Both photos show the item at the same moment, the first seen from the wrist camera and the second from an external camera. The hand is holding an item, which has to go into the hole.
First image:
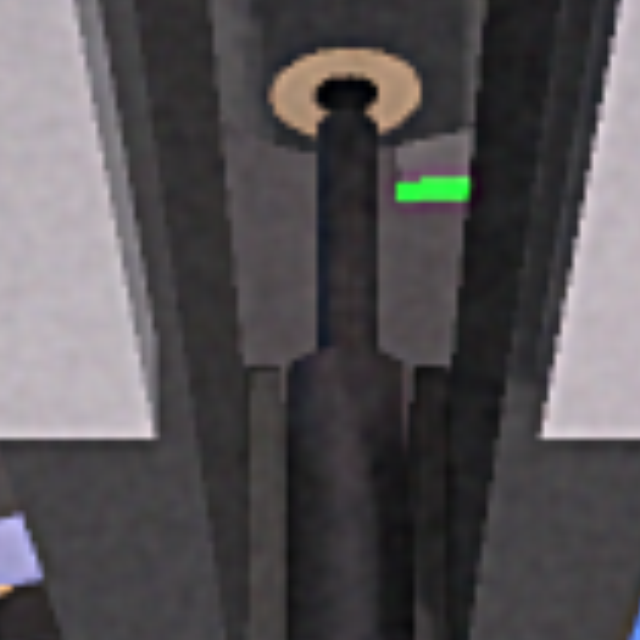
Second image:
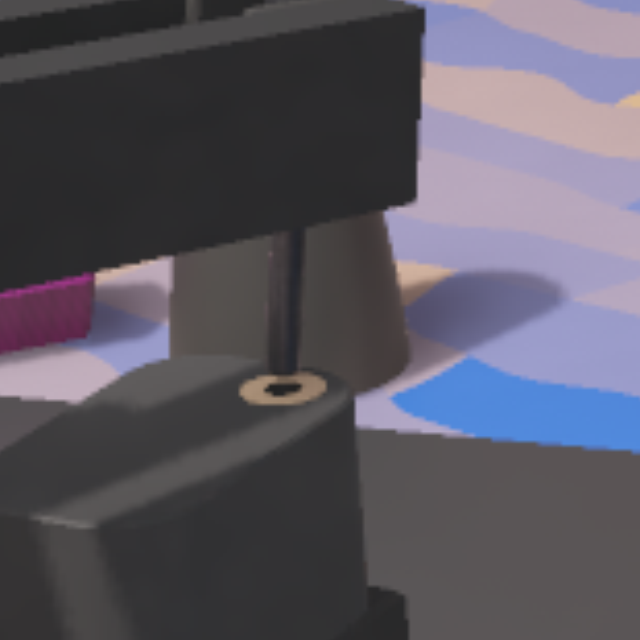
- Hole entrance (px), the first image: (346, 94)
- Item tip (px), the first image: (347, 117)
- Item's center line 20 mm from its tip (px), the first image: (347, 401)
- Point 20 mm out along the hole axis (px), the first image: (361, 359)
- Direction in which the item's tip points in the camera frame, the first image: [0.00, -0.95, 0.33]
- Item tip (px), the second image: (282, 373)
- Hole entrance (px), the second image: (283, 389)
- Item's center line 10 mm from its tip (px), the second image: (286, 288)
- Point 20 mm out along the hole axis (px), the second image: (269, 219)
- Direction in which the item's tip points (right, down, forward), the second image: [-0.03, 0.97, 0.26]
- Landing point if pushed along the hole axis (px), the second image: (283, 388)
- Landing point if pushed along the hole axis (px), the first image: (346, 94)
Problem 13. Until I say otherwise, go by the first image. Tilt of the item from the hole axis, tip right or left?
Right
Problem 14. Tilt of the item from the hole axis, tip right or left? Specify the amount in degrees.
3 deg right
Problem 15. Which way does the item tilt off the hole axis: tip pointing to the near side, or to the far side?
Near side
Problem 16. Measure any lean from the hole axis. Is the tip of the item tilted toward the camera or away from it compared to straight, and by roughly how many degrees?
Toward the camera, 6°
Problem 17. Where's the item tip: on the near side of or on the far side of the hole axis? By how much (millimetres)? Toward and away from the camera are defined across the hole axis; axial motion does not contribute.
0.0 mm
